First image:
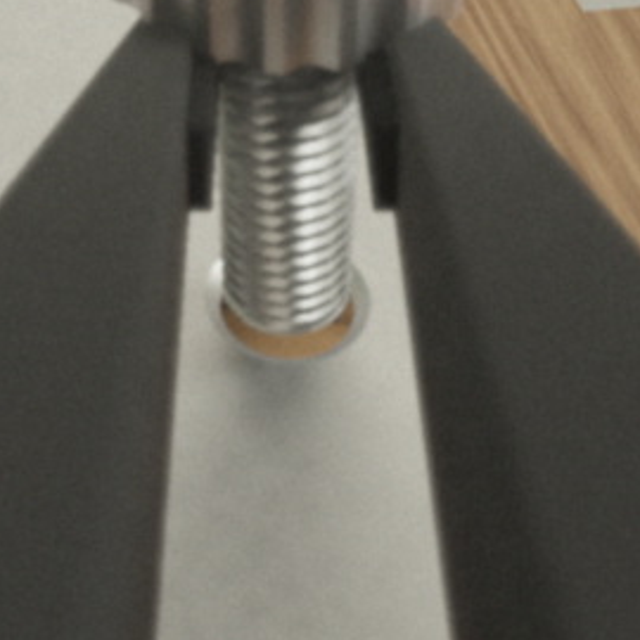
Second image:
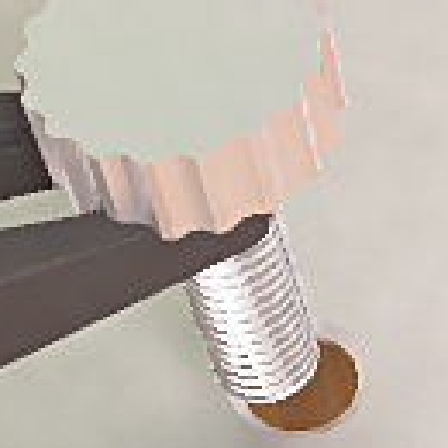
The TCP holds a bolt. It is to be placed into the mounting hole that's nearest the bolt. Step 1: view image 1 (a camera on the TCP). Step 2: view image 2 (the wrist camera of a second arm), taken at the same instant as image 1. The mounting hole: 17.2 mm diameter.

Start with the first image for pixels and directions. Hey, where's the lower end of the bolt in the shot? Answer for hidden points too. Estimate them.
(285, 286)

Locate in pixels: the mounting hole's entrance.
(287, 297)

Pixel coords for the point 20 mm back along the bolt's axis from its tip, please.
(287, 171)

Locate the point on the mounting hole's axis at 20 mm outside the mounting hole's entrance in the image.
(298, 182)

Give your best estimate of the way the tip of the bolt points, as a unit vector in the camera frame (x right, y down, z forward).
[0.00, 0.78, 0.62]

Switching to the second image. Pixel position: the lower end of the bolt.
(266, 360)

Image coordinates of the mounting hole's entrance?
(299, 376)

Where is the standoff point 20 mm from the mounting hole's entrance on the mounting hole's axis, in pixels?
(286, 297)

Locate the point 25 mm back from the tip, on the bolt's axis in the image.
(234, 254)

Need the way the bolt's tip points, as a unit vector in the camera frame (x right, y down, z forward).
[0.06, 0.63, 0.77]

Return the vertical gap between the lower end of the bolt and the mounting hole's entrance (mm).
7

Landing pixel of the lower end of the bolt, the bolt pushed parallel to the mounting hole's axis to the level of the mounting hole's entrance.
(271, 386)

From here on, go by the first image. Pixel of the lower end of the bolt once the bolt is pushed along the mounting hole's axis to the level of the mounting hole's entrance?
(282, 324)

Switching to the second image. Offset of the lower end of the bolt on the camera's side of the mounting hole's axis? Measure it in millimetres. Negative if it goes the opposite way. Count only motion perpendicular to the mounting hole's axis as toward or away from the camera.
1

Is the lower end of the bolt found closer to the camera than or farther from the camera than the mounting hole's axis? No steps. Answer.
closer

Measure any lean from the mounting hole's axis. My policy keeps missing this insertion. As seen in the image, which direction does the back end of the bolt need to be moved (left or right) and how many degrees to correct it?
Right, 3.8 degrees

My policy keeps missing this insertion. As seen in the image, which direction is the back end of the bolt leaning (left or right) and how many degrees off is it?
Left, 3.8 degrees

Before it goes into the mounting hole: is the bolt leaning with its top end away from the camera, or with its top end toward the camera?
away
